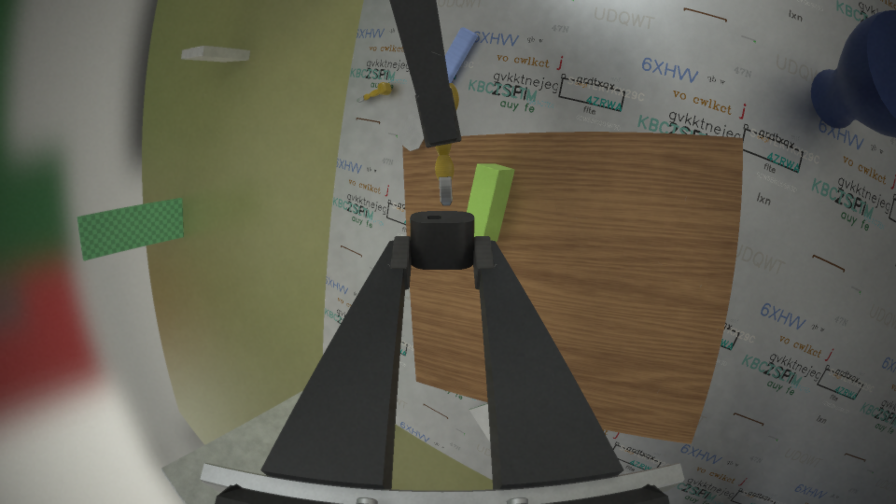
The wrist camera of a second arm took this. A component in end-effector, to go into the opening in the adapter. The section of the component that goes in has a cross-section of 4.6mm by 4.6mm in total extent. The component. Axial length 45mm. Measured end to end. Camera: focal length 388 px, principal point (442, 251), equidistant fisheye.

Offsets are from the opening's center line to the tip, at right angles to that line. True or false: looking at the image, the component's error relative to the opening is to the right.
True

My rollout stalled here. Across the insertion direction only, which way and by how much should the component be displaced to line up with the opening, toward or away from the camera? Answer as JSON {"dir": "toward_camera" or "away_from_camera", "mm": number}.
{"dir": "away_from_camera", "mm": 3}

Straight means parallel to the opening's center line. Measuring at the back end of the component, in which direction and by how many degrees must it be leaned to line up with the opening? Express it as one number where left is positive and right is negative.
-3.3°

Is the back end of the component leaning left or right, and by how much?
Left, 3.3°
